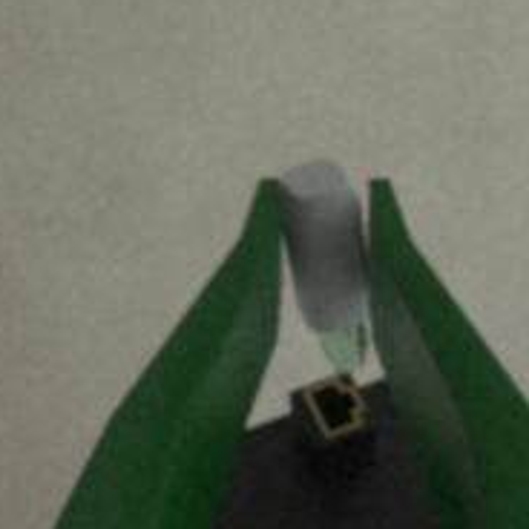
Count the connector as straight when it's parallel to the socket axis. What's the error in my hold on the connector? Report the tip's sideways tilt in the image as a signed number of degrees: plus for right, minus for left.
7°
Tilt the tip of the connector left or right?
Left
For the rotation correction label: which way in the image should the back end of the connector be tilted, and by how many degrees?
Right, 7°
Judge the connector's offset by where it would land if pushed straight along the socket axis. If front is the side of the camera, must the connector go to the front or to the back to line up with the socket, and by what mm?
To the front, 5.8 mm.
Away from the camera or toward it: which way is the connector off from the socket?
away
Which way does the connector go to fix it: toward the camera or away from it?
Toward the camera, 5.8 mm.
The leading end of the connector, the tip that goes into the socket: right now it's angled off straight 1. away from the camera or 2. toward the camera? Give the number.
2
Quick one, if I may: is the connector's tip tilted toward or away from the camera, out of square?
Toward
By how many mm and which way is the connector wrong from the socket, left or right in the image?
2.0 mm right
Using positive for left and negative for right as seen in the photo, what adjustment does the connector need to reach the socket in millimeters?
+2.0 mm
